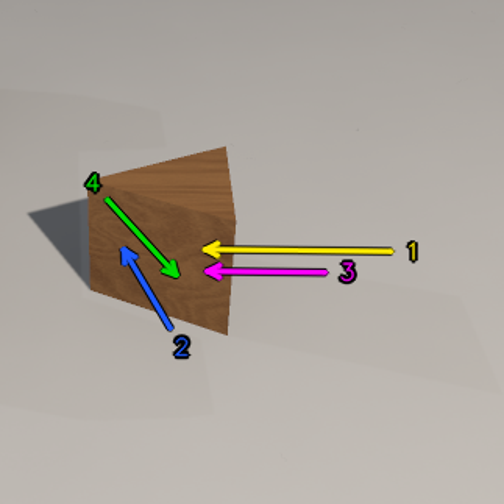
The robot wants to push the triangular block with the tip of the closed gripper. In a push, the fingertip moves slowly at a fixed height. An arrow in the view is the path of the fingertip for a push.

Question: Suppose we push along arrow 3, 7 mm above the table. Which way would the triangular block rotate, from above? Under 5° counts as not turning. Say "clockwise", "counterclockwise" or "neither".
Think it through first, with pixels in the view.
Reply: The push goes from (325, 272) to (207, 271).
In the view, it goes mostly left.
The center of mass is at (180, 238). Projected to the push's height, it's at (179, 271).
The push's line passes through the center of mass.
Pushing left, through the center of mass, slides it with almost no turn.
Answer: neither
